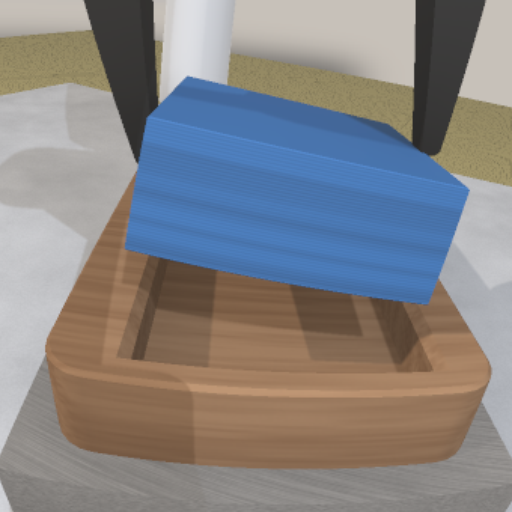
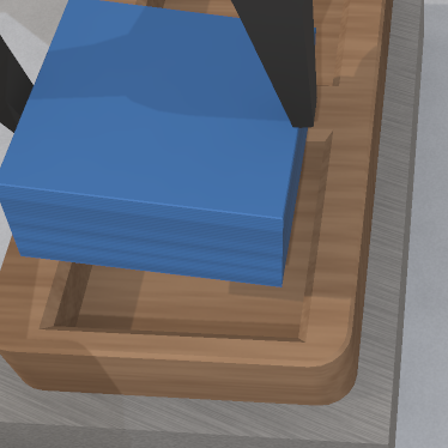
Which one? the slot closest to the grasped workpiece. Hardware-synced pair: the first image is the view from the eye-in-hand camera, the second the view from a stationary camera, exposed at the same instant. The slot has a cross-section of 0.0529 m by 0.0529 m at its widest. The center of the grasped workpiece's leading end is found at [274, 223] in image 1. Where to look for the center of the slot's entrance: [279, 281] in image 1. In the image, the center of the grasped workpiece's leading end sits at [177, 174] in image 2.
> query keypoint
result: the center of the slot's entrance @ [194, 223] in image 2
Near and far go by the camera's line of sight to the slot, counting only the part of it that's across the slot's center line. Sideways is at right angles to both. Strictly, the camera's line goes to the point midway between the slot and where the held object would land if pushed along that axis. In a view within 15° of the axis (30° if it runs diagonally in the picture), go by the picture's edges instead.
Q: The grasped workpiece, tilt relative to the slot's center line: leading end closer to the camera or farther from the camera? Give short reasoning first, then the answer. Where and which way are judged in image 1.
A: If it were straight, the grasped workpiece would be seen about 64° from end-on
It's seen about 69° from end-on
Its back end leans 69 - 64 = 5° farther from the camera, so its leading end points closer to the camera
=> Closer
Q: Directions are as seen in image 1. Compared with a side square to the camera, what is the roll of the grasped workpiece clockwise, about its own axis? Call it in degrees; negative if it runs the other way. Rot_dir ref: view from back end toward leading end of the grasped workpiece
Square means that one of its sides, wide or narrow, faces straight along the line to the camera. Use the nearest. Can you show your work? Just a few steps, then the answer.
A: Across its leading end, its midline runs from [151, 195] to [390, 245]
Square to the camera, that would run from [155, 190] to [393, 252]
So it's rolled about 8° counterclockwise
=> -8
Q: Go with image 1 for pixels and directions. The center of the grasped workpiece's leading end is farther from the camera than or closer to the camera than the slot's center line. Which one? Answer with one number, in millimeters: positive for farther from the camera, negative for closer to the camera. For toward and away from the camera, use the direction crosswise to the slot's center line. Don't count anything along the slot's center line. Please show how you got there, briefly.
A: Image 1: leading end at [274, 223], slot at [279, 281]
Image 2: leading end at [177, 174], slot at [194, 223]
Let g be the gap along the axis, d the offset away from image 1's camera, and s the offset to the right in image 1
s ≈ -2.7 mm
In image 1 it looks 12.1 mm out along the axis: 0.85 g + 0.53 d + 0.01 s = 12.1
In image 2 it looks 0.3 mm across the axis (right is positive): 0.54 d + 0.84 s = 0.3
Solving: g = 11.3 mm, d = 4.8 mm
=> 4.8
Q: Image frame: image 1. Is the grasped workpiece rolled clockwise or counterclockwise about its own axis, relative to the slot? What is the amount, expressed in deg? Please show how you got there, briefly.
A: Across its leading end, its midline runs from [151, 195] to [390, 245]
Matched to the slot, that would run from [150, 195] to [390, 244]
So it's rolled about 0°
=> 0°
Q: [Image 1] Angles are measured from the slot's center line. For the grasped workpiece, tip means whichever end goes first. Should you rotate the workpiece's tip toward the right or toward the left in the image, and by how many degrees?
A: Toward the right, 7°
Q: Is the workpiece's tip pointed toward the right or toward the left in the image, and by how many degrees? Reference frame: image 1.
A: Toward the left, 7°
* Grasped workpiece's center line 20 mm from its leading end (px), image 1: [297, 131]
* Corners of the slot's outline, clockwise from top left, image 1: [170, 217], [374, 232], [437, 363], [130, 351]
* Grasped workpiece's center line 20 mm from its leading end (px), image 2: [169, 107]
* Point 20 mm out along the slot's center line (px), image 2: [173, 167]
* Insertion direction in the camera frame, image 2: [0.06, 0.51, 0.86]
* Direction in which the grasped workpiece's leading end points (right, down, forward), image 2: [-0.08, 0.55, 0.83]
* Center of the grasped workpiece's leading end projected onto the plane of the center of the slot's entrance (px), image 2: [189, 205]
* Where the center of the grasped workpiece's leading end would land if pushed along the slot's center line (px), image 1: [268, 269]
